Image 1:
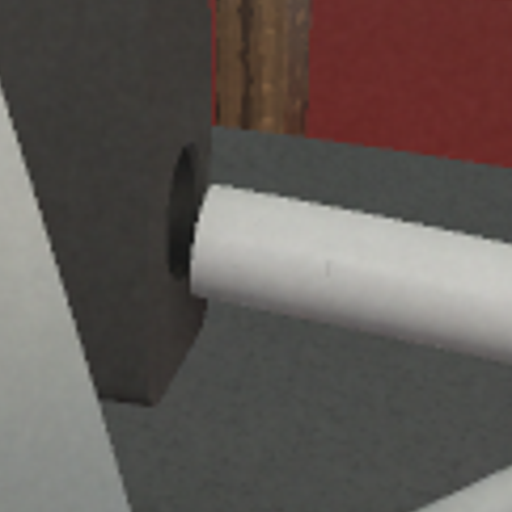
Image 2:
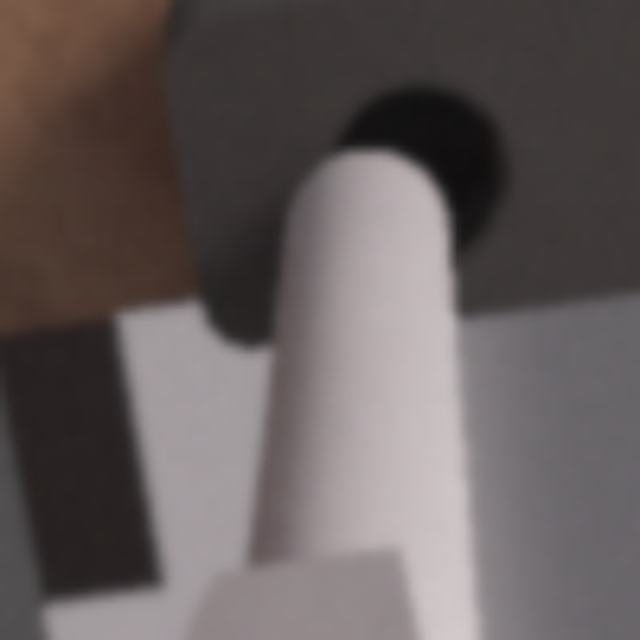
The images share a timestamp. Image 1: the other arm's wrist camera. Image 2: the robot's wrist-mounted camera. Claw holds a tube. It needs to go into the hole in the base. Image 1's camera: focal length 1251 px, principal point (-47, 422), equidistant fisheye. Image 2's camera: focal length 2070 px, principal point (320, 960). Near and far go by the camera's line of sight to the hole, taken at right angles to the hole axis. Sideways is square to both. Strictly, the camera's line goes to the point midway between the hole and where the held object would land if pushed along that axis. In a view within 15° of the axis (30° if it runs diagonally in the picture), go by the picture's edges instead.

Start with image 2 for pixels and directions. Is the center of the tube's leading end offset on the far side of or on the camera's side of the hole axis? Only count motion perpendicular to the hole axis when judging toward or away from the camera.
Far side
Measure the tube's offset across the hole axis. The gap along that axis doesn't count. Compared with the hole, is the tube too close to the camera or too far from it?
Too far
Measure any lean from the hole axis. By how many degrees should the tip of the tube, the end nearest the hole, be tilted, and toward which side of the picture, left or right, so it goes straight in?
5.4° to the left
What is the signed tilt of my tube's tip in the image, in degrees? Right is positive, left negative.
5.4°
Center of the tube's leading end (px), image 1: (203, 240)
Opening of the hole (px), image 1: (185, 211)
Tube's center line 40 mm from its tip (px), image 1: (458, 292)
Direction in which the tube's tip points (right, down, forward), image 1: [-0.92, -0.22, 0.32]
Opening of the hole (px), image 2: (416, 181)
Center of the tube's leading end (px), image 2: (366, 234)
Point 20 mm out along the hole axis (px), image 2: (435, 230)
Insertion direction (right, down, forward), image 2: [-0.06, -0.56, 0.83]
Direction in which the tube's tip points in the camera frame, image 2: [0.03, -0.59, 0.80]
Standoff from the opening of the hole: 1.9 mm
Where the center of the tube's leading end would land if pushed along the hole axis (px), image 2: (365, 230)
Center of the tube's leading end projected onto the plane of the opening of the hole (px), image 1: (192, 238)
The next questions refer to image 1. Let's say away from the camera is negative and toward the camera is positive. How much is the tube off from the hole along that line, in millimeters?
-6.5 mm
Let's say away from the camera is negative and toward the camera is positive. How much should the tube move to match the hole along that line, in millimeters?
+6.5 mm
